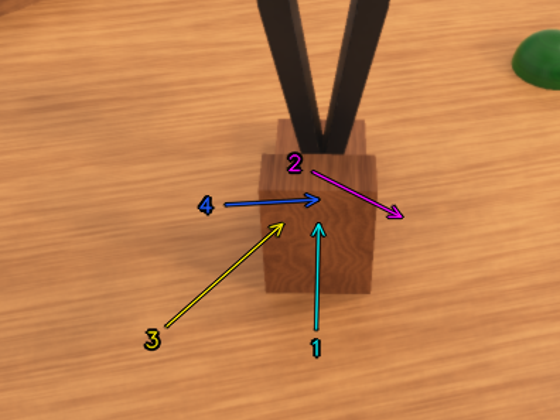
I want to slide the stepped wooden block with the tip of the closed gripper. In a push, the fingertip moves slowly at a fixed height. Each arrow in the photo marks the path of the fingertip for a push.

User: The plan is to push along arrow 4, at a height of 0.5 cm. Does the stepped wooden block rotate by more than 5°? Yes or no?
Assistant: Yes
